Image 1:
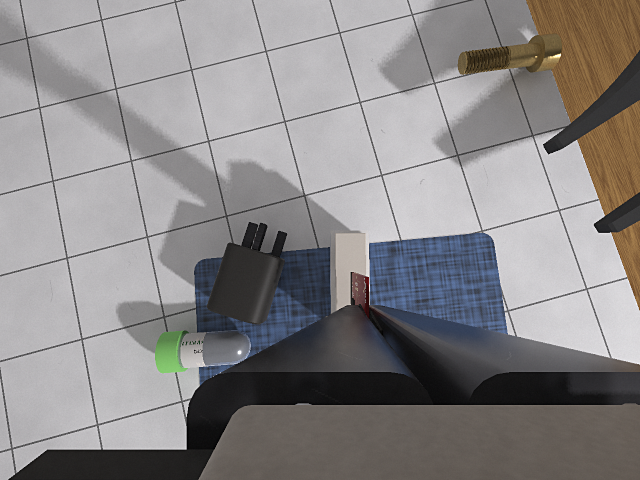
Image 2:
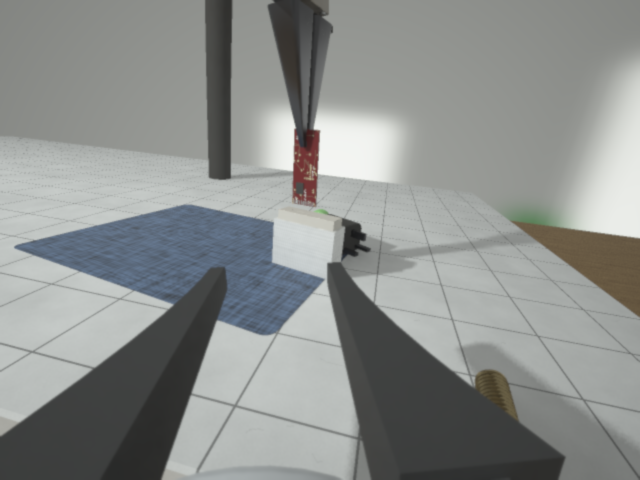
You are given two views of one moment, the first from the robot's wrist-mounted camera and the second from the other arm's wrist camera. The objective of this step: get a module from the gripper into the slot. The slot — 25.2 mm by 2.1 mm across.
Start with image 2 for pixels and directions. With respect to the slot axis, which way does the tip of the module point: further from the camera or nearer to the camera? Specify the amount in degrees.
1° nearer
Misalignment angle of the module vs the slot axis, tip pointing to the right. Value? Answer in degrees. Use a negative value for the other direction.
2
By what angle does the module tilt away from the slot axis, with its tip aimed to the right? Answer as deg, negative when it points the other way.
2
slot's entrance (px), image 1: (352, 294)
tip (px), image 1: (353, 295)
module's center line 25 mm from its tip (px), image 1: (357, 299)
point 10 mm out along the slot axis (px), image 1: (353, 295)
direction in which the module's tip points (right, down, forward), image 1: [0.00, 0.08, 1.00]
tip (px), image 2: (303, 205)
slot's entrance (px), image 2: (303, 212)
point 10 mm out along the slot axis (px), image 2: (304, 201)
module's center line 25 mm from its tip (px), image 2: (305, 177)
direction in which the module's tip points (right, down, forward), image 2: [-0.06, 0.95, 0.32]
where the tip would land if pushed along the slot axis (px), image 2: (303, 212)
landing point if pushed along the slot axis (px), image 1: (352, 294)
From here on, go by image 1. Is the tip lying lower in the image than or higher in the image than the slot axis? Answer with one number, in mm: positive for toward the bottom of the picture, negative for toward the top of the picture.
0.0
